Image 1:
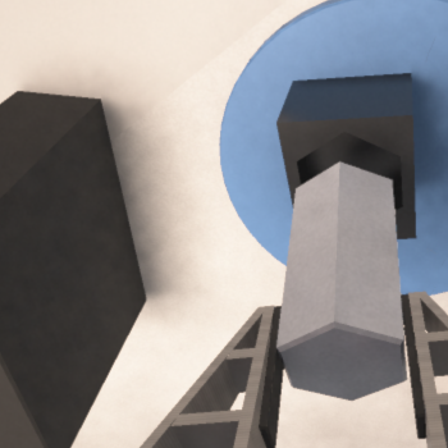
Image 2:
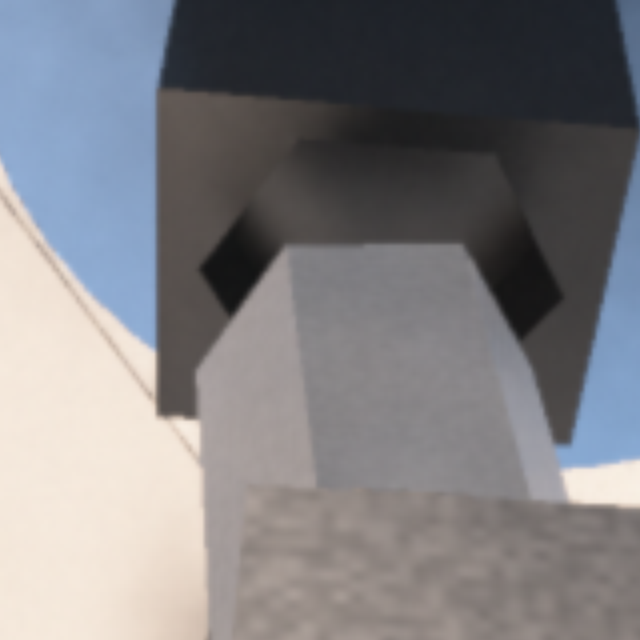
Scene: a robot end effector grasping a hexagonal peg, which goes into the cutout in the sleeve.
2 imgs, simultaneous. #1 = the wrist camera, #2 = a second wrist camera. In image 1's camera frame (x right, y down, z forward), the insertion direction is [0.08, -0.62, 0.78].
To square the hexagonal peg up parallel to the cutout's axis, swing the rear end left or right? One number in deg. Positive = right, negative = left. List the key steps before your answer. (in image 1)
Leading end at [347, 203]
30 mm back along its center line: [345, 315]
If it were straight, that would be at [333, 302]
The difference has a component of 13.6 px right
At about 5.76 px/mm, that's 13.6 / 5.76 = 2.4 mm
Its rear end leans asin(2.4 / 30) = 5° that way, so its leading end points left
So: -5
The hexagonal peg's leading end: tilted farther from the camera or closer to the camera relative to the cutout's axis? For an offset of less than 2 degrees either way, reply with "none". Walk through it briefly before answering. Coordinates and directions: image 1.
If it were straight, the hexagonal peg would be seen about 35° from end-on
It's seen about 41° from end-on
Its rear end leans 41 - 35 = 6° farther from the camera, so its leading end points closer to the camera
So: closer
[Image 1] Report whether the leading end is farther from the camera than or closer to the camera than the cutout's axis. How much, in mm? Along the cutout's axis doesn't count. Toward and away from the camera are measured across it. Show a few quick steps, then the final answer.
Image 1: leading end at [347, 203], cutout at [350, 184]
Image 2: leading end at [364, 363], cutout at [382, 283]
Let g be the gap along the axis, d the offset away from image 1's camera, and s the offset to the right in image 1
s ≈ -0.3 mm
In image 1 it looks 4.1 mm out along the axis: 0.54 g + 0.84 d = 4.1
In image 2 it looks -1.1 mm across the axis (right is positive): 0.96 d + 0.29 s = -1.1
Solving: g = 9.2 mm, d = -1.1 mm
So: closer, 1.1 mm
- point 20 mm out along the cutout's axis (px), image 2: [380, 471]
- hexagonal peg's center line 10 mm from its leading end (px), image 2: [380, 456]
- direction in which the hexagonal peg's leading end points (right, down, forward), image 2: [-0.12, -0.65, 0.75]
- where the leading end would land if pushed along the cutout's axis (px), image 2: [366, 282]
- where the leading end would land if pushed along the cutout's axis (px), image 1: [350, 180]
